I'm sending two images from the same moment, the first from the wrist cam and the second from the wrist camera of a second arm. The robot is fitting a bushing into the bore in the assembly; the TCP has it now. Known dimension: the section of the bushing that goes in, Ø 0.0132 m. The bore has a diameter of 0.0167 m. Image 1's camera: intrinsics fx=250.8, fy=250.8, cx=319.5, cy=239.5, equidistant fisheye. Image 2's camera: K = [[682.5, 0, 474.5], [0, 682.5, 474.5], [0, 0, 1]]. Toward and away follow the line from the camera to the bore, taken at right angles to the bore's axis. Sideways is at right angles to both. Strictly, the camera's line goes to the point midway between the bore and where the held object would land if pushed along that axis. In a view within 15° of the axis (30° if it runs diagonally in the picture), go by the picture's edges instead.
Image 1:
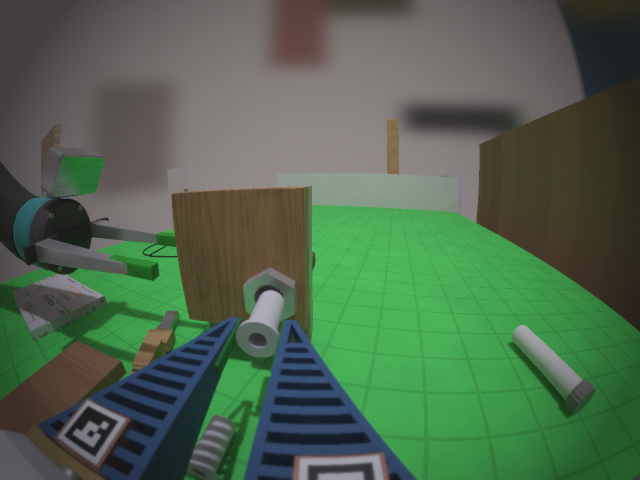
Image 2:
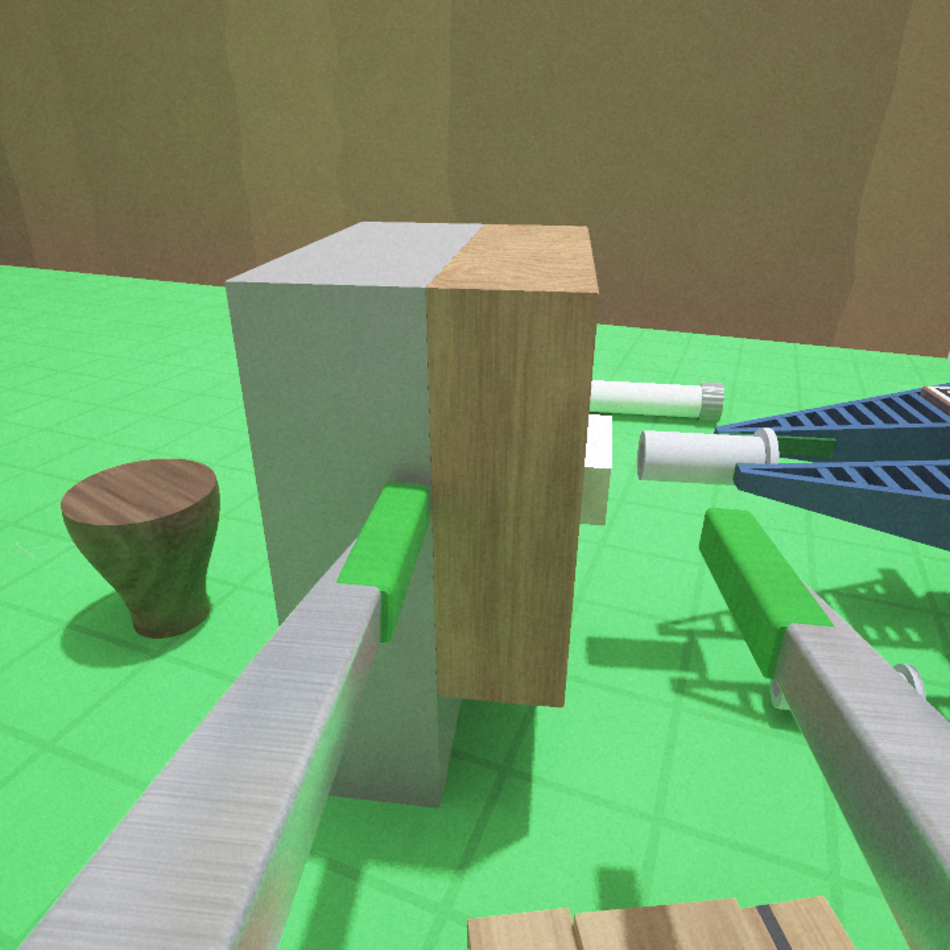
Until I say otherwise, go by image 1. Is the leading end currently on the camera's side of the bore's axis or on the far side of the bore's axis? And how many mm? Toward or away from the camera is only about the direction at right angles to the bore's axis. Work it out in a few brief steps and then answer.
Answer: Image 1: leading end at (271, 302), bore at (268, 300)
Image 2: leading end at (641, 455), bore at (605, 472)
Let g be the gap along the axis, d the offset away from image 1's camera, and s the offset to the right in image 1
s ≈ 1.8 mm
In image 1 it looks 0.1 mm out along the axis: 0.5 g + 0.86 d - 0.01 s = 0.1
In image 2 it looks 8.9 mm out along the axis: 1.0 g - 0.08 s = 8.9
Solving: g = 9.0 mm, d = -5.1 mm
Answer: camera's side, 5.1 mm

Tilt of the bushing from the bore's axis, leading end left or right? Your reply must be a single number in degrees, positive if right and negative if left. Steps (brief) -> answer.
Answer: Leading end at (271, 302)
30 mm back along its center line: (258, 337)
If it were straight, that would be at (255, 336)
The difference has a component of 3.1 px right
At about 2.54 px/mm, that's 3.1 / 2.54 = 1.2 mm
Its tail end leans asin(1.2 / 30) = 2° that way, so its leading end points left
Answer: -2
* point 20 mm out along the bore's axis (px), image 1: (259, 319)
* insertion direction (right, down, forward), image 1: [0.04, -0.23, 0.97]
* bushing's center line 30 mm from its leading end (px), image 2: (757, 461)
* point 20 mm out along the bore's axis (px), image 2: (683, 477)
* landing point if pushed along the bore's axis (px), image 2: (606, 453)
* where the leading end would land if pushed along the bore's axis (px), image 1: (275, 294)
